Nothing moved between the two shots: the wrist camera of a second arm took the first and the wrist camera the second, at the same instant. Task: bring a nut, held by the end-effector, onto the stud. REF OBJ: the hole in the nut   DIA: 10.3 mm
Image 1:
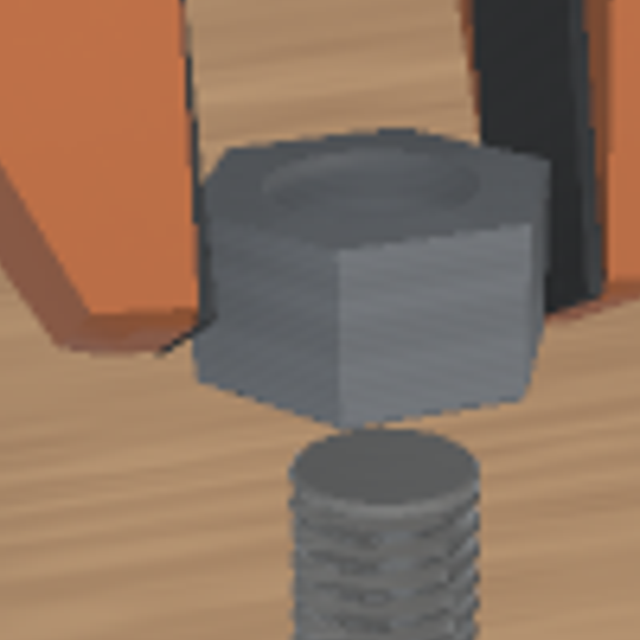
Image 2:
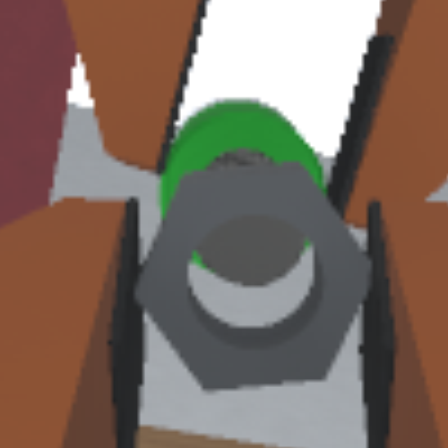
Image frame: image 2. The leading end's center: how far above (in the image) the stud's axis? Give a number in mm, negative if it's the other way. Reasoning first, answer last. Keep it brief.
Leading end at (251, 265), stud at (250, 230)
Gap along the axis ≈ 4.7 mm
Pushed straight on, it lands at (249, 256)
Its miss has a component of 26.6 px toward the bottom of the picture
Scale that way ≈ 11.86 px/mm
Offset = 26.6 / 11.86 = 2.2 mm
=> -2.2
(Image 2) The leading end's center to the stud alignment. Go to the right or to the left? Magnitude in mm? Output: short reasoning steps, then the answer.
Leading end at (251, 265), stud at (250, 230)
Gap along the axis ≈ 4.7 mm
Pushed straight on, it lands at (249, 256)
Its miss has a component of 0.8 px to the left
Scale that way ≈ 11.93 px/mm
Offset = 0.8 / 11.93 = 0.1 mm
=> right, 0.1 mm
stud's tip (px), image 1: (384, 464)
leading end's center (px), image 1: (374, 357)
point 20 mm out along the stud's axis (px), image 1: (385, 47)
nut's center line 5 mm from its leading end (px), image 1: (373, 257)
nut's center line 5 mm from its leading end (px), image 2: (253, 275)
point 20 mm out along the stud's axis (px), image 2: (258, 266)
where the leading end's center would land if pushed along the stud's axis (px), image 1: (374, 446)
